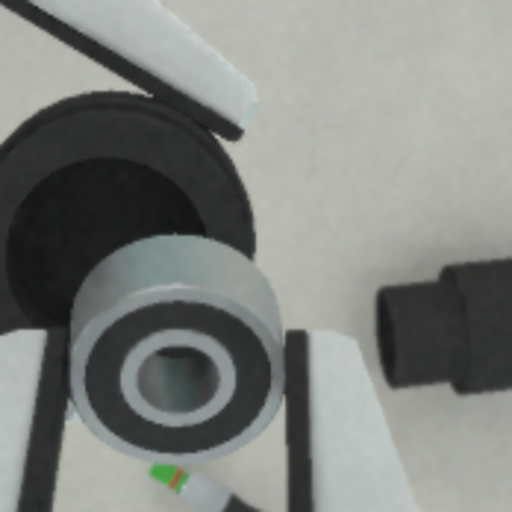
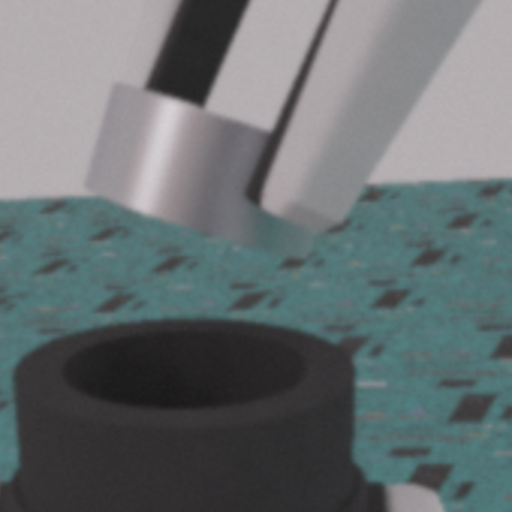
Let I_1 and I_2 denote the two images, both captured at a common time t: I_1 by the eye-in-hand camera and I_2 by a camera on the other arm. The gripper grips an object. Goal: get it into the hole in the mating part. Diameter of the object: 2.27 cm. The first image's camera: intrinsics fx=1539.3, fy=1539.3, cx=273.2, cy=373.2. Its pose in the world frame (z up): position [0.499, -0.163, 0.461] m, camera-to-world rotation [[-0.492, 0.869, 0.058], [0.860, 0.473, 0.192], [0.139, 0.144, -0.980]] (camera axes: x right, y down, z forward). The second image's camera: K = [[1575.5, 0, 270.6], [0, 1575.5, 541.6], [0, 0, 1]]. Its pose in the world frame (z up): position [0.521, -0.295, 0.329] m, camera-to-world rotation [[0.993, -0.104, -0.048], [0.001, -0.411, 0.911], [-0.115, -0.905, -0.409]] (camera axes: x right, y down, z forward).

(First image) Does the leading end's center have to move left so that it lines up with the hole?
Yes
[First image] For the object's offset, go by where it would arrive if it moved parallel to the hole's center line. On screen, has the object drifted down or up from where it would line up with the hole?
Down
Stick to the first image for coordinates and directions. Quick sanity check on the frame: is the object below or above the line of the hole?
Below
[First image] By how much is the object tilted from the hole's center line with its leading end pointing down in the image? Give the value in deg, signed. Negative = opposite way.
-21
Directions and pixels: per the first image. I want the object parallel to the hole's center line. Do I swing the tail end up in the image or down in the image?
Up
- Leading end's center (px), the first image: (176, 325)
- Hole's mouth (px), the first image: (108, 259)
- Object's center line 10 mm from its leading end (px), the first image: (178, 378)
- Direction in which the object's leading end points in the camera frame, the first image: [-0.07, -0.57, 0.82]
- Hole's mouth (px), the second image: (185, 367)
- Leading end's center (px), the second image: (195, 222)
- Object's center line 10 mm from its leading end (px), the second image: (226, 121)
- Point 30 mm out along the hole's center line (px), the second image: (177, 37)
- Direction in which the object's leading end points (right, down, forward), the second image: [-0.30, 0.92, 0.23]
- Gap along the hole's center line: 12 mm
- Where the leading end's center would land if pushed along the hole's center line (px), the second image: (198, 337)
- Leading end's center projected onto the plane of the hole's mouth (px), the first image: (175, 304)
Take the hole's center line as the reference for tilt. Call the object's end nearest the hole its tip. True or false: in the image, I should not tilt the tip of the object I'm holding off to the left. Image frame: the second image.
True
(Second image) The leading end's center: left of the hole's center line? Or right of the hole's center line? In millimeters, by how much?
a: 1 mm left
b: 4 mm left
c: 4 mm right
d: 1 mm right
d
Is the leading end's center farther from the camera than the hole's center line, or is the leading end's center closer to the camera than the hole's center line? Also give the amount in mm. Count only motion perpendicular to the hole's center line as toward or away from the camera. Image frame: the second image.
Farther, 9 mm
